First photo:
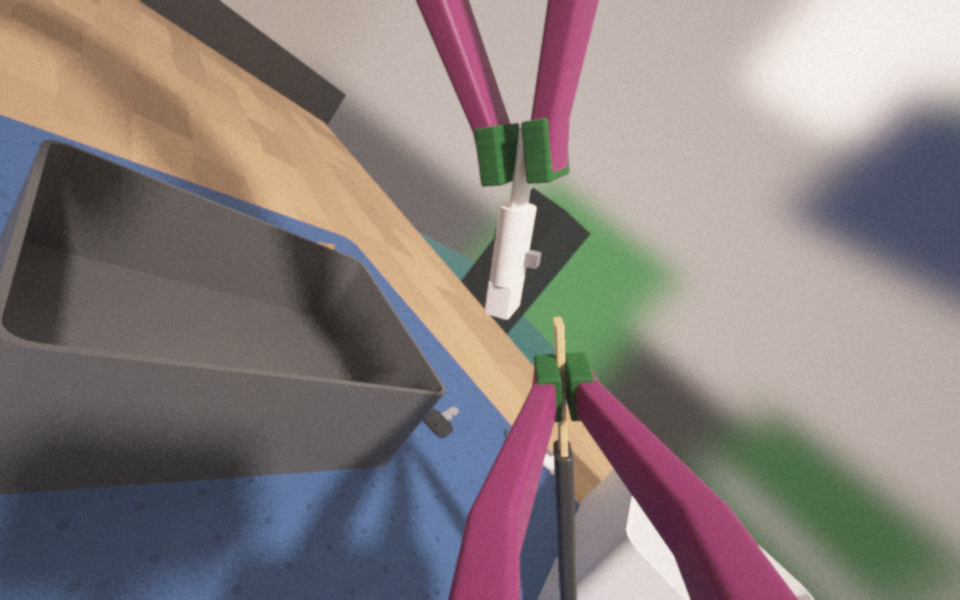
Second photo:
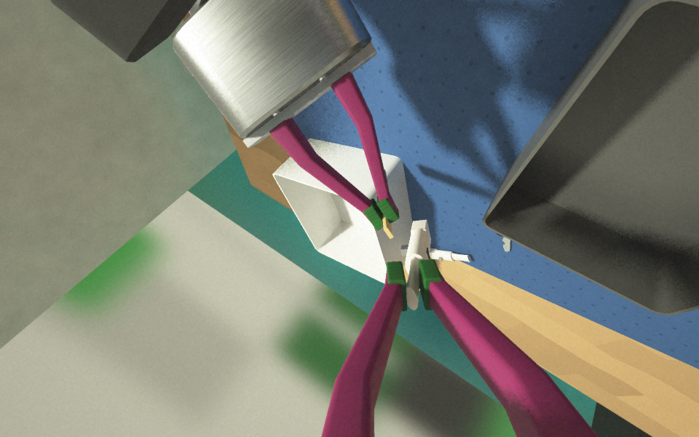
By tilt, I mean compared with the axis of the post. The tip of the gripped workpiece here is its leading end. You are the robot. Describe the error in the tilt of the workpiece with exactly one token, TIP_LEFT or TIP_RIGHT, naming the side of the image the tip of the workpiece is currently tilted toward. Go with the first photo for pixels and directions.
TIP_LEFT
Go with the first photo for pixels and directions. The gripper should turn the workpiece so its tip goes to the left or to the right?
So the tip goes to the right.
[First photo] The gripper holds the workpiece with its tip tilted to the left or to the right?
The tip is tilted to the left.
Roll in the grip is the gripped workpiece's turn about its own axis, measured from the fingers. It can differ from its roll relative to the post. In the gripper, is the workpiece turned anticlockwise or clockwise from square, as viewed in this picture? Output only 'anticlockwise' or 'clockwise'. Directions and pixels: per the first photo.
anticlockwise
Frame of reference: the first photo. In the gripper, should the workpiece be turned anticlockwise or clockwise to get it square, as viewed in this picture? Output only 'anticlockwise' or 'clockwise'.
clockwise
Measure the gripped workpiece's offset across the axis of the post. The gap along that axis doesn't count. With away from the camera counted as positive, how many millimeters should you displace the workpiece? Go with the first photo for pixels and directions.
-7.3 mm
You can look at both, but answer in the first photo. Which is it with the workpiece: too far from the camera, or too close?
Too far from the camera, 7.3 mm.
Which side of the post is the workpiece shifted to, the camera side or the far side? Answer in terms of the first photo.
The far side, 7.3 mm.
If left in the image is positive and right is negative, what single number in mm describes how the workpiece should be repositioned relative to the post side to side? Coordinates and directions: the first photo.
-19.8 mm
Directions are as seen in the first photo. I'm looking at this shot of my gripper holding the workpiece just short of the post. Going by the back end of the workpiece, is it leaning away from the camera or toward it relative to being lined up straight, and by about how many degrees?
Toward the camera, 5°
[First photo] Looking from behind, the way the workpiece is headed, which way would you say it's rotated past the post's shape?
Clockwise.
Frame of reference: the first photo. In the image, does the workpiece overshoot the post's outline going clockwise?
Yes.
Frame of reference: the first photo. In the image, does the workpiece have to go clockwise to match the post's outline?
No.
